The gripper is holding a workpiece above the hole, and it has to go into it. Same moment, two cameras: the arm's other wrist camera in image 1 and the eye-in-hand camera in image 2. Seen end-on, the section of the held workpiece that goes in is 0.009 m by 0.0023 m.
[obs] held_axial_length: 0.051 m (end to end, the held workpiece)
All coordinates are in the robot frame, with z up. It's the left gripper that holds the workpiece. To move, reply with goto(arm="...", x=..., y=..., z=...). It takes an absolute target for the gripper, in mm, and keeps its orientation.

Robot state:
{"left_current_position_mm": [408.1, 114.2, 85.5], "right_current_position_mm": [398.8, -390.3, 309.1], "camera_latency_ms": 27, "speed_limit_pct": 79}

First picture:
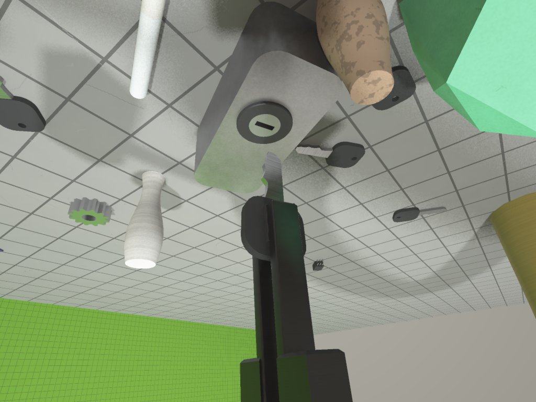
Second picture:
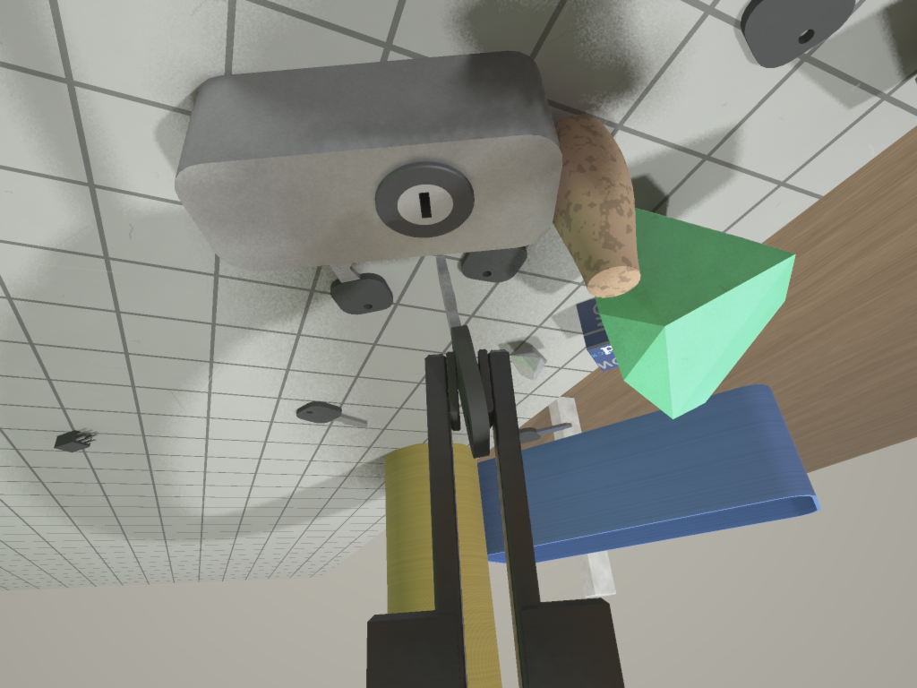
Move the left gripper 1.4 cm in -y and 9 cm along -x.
goto(arm="left", x=318.1, y=100.2, z=85.5)
